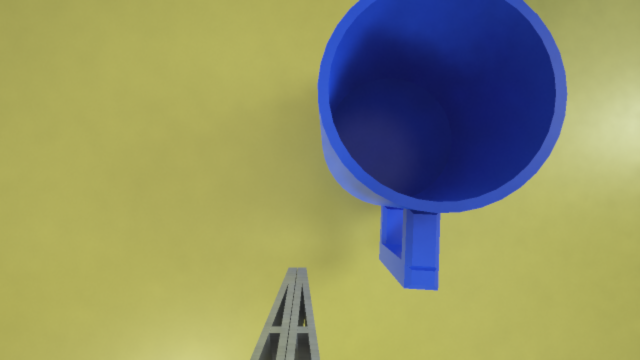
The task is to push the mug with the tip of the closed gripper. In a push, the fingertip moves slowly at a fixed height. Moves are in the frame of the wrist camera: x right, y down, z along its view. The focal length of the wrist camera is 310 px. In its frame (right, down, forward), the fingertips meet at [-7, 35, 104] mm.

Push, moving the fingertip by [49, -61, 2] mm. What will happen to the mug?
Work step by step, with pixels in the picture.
The push goes from [298, 284] to [442, 104].
In the picture, it goes mostly up.
The center of mass is at [402, 137]. Projected to the push's height, it's at [432, 113].
The push's line passes through the center of mass.
Pushing up, through the center of mass, slides it with almost no turn.
Answer: It slides along with almost no turn.
